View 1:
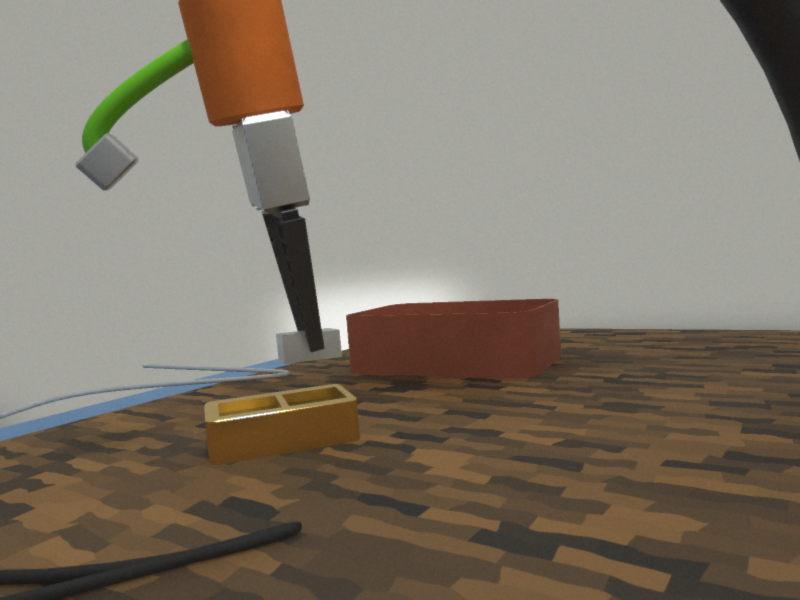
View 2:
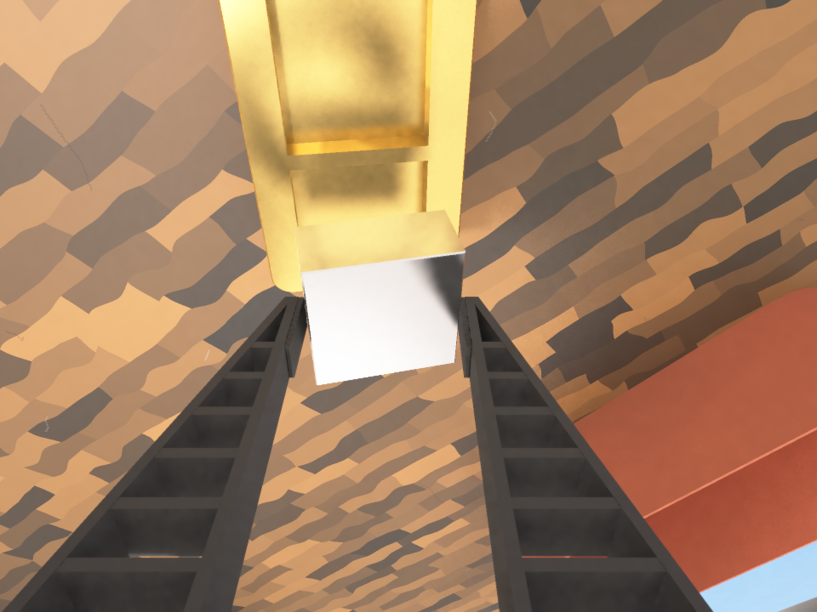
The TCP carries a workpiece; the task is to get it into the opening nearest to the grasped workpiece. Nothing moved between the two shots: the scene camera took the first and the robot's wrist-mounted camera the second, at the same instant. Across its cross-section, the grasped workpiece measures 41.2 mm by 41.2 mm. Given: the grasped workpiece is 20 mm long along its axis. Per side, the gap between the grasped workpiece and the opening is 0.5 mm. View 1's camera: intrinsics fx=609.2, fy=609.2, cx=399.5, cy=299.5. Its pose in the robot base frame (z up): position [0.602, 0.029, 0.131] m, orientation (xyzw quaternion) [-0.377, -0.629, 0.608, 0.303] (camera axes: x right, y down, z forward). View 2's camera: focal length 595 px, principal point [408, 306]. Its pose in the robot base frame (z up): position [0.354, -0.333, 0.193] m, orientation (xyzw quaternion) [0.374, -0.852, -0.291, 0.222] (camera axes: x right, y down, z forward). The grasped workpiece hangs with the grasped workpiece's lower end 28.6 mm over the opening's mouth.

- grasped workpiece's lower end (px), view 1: [309, 358]

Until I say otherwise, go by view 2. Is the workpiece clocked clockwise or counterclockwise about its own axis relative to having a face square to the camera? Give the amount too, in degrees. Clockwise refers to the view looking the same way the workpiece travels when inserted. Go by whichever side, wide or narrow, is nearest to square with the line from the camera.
11° clockwise
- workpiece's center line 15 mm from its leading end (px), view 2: [382, 310]
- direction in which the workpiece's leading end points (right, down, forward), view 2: [-0.23, -0.65, 0.72]
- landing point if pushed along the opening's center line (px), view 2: [362, 222]
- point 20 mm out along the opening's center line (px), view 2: [369, 260]

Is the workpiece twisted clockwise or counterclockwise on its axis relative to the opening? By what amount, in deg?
0°
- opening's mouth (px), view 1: [313, 395]
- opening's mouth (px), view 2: [362, 223]
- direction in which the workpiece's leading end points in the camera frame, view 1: [0.10, 1.00, 0.01]
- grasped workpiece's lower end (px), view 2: [372, 276]
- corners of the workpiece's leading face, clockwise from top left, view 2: [293, 226], [444, 208], [437, 317], [309, 337]

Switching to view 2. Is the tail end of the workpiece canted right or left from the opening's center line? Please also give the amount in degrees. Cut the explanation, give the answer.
4° right
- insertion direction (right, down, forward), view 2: [-0.16, -0.66, 0.73]
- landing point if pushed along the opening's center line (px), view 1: [312, 396]
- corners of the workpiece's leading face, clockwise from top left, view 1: [278, 359], [331, 353], [342, 356], [285, 364]
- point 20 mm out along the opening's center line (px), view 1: [311, 369]

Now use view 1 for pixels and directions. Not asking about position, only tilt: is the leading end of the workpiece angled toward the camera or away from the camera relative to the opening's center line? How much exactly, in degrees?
4° toward

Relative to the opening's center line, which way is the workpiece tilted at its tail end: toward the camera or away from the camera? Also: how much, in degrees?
4° away
